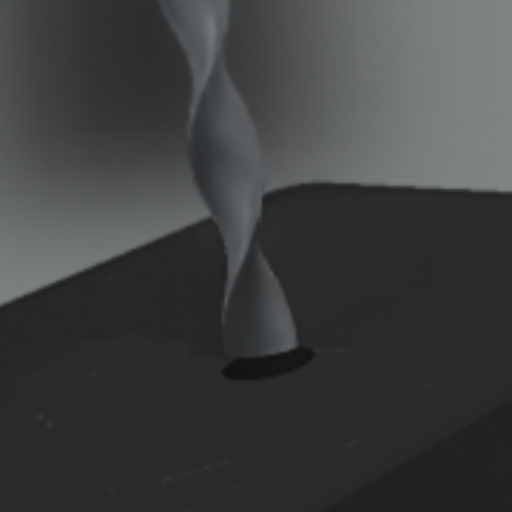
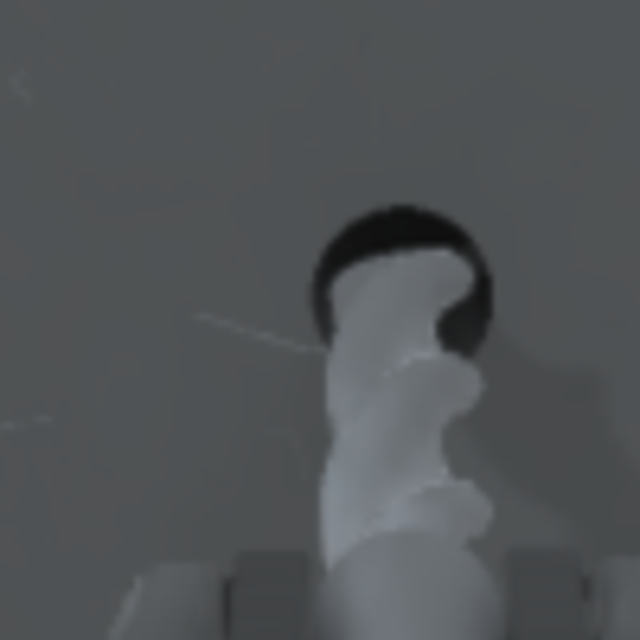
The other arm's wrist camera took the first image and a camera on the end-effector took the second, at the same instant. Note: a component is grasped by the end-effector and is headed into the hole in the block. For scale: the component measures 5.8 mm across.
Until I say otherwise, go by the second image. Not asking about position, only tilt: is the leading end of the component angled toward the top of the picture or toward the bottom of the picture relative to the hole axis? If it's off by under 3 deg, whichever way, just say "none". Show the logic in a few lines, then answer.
Leading end at (402, 285)
30 mm back along its center line: (406, 526)
If it were straight, that would be at (406, 524)
The difference has a component of 2.0 px toward the bottom of the picture
At about 30.09 px/mm, that's 2.0 / 30.09 = 0.1 mm
Its rear end leans asin(0.1 / 30) = 0° that way
So: none
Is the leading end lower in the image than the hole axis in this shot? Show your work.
Leading end at (402, 285), hole at (402, 297)
Gap along the axis ≈ 1.3 mm
Pushed straight in, it lands at (401, 277)
Its miss has a component of 20.4 px toward the top of the picture
Scale that way ≈ 24.46 px/mm
Offset = 20.4 / 24.46 = 0.8 mm
So: No
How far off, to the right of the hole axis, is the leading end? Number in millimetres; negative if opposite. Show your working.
Leading end at (402, 285), hole at (402, 297)
Gap along the axis ≈ 1.3 mm
Pushed straight in, it lands at (401, 277)
Its miss has a component of 0.5 px to the left
Scale that way ≈ 24.41 px/mm
Offset = 0.5 / 24.41 = 0.0 mm
So: 0.0
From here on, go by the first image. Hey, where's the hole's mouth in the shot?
(268, 363)
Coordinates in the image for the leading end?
(262, 350)
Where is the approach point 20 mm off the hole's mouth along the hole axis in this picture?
(221, 121)
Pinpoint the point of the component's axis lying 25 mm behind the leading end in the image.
(203, 45)
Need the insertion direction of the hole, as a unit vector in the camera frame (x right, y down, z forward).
[0.17, 0.98, 0.13]
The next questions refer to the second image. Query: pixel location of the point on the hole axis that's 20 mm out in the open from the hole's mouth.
(405, 445)
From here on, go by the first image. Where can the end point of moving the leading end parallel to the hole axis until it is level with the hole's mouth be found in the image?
(265, 366)
